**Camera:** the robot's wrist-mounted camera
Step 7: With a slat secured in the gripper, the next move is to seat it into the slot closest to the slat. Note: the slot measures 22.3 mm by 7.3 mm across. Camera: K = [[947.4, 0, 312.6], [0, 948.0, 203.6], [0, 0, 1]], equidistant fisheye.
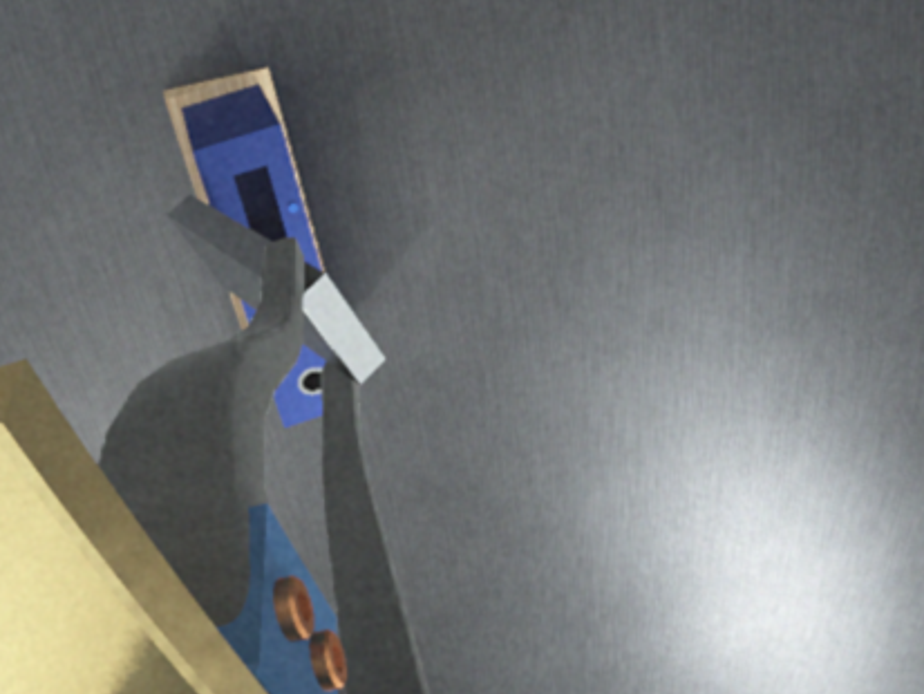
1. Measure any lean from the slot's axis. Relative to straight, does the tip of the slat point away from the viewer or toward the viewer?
away
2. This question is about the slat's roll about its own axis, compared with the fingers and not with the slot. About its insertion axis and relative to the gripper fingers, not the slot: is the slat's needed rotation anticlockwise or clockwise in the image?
clockwise
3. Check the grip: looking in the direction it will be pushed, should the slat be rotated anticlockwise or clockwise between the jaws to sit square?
It should be rotated clockwise between the jaws.
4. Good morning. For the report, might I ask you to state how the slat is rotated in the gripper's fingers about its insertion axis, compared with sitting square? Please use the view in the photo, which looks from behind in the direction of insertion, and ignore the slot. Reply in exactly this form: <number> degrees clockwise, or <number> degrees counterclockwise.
10 degrees counterclockwise
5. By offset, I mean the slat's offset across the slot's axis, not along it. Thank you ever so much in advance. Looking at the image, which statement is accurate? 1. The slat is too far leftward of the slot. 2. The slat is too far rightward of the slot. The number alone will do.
1
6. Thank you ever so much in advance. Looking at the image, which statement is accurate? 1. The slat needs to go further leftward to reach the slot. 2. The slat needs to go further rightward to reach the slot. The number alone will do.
2
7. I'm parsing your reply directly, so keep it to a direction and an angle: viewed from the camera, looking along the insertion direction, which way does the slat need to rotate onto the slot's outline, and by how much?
clockwise 17°
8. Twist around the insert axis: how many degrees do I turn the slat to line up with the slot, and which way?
17°, clockwise
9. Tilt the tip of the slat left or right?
Right
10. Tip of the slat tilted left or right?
Left
